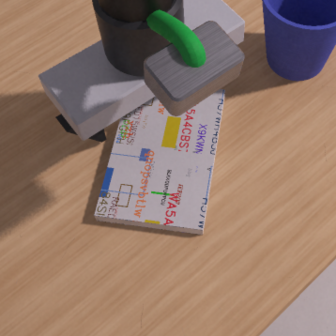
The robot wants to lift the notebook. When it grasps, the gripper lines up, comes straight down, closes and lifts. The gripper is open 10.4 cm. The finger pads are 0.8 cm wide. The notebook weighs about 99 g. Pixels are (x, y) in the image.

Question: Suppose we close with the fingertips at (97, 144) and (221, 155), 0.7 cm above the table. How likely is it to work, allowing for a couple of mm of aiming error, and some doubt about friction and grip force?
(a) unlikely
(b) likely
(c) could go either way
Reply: b
